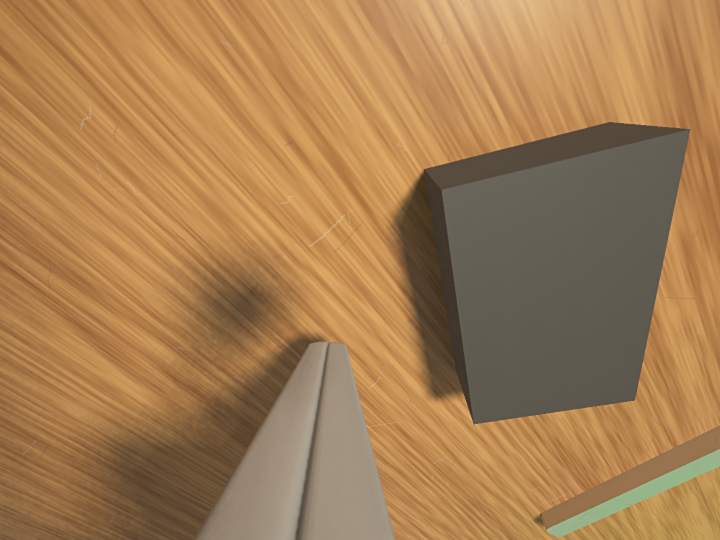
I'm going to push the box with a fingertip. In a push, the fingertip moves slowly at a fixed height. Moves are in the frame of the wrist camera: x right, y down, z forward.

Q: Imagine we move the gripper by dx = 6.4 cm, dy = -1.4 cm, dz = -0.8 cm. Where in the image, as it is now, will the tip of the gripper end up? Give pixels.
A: [529, 308]

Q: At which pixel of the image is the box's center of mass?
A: [534, 289]

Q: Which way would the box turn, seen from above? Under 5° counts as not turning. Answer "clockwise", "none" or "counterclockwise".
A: none

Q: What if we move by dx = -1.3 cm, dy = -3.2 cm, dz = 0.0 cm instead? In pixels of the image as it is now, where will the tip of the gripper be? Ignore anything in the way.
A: [289, 252]

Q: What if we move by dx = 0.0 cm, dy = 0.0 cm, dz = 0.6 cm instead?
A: [329, 342]
